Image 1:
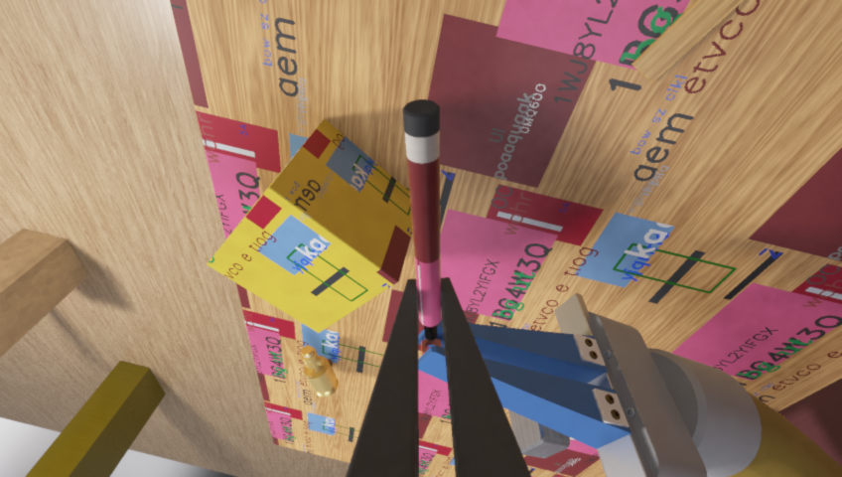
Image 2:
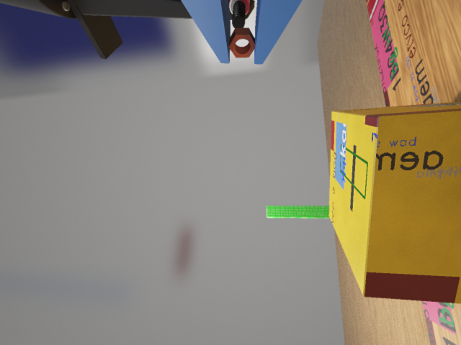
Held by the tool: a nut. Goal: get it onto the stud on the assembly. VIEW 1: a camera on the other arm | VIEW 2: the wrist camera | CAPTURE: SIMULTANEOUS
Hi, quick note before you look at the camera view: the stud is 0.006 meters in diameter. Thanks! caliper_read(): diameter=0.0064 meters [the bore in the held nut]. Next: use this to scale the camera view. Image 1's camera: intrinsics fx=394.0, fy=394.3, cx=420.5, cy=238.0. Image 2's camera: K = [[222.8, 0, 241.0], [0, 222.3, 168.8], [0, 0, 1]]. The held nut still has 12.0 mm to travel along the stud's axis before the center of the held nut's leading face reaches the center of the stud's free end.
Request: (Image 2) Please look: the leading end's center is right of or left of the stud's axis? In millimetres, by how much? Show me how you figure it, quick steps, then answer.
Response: Leading end at (241, 39), stud at (238, 23)
Gap along the axis ≈ 12.0 mm
Pushed straight on, it lands at (242, 23)
Its miss has a component of 4.2 px right
Scale that way ≈ 2.26 px/mm
Offset = 4.2 / 2.26 = 1.9 mm
Answer: Right, 1.9 mm
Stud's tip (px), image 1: (430, 335)
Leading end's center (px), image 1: (431, 345)
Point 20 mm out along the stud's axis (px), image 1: (431, 357)
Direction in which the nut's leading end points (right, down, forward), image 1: [-0.04, -0.67, -0.74]
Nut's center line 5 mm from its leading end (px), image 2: (242, 46)
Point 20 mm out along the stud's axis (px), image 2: (236, 51)
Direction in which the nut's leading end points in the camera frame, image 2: [-0.05, -0.87, 0.49]
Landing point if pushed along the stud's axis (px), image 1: (430, 332)
